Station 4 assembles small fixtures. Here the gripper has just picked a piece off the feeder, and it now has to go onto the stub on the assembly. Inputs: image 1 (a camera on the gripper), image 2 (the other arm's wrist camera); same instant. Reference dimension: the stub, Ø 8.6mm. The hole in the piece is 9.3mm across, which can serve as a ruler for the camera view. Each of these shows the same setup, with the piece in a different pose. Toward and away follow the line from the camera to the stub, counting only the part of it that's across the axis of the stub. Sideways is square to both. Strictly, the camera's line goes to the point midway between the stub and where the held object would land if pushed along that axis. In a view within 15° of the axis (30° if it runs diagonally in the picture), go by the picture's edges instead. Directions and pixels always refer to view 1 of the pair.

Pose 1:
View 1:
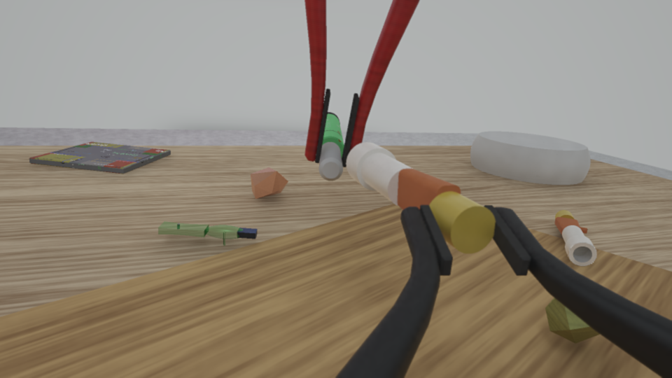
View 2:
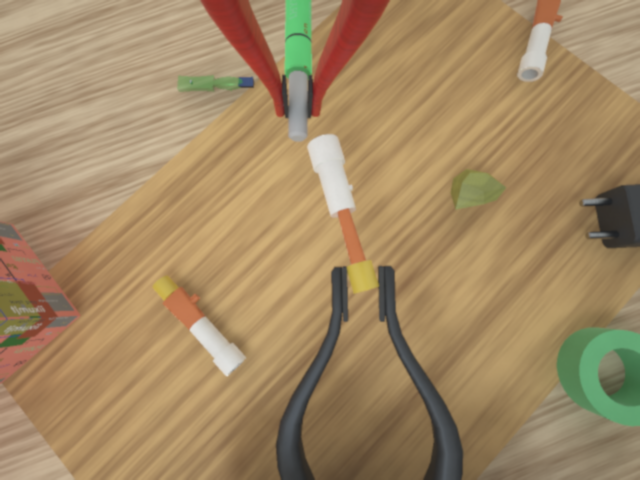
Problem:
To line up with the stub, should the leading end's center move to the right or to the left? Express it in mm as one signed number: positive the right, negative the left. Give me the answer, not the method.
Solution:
-11.8

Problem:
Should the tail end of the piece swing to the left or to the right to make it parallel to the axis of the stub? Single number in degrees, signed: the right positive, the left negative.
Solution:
-15

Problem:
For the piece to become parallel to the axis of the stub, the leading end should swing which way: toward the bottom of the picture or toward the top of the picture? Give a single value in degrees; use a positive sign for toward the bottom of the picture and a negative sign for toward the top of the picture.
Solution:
0

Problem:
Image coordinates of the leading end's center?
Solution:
[365, 162]

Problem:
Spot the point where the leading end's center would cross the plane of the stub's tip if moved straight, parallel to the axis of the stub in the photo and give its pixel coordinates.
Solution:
[364, 159]

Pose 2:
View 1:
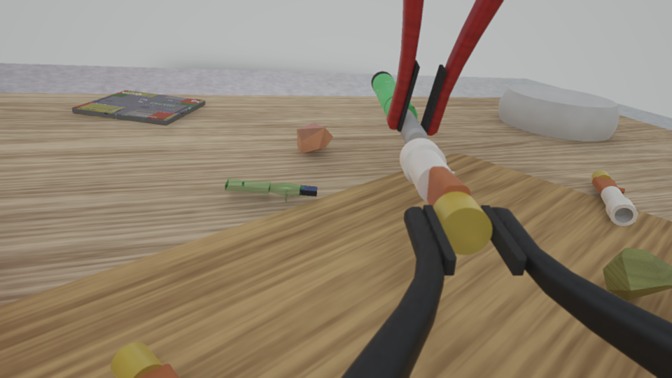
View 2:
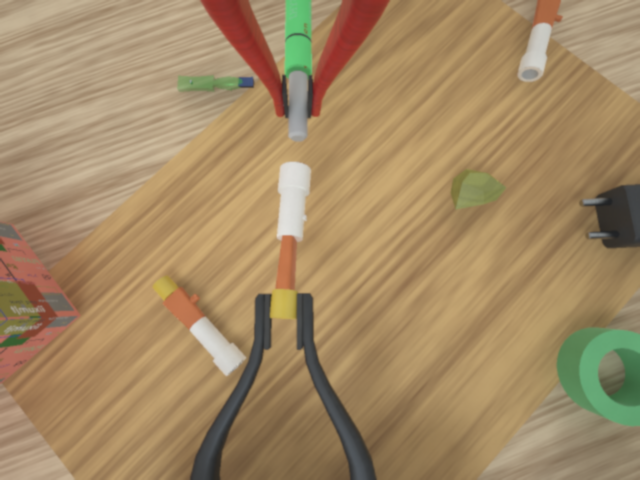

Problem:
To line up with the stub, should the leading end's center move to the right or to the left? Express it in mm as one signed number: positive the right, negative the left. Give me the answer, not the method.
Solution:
2.2

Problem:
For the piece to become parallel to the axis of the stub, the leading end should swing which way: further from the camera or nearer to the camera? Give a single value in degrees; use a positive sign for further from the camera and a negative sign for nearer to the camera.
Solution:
-7

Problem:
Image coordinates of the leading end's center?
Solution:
[419, 157]

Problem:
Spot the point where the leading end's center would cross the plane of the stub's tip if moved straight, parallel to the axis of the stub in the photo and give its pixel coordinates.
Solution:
[412, 145]
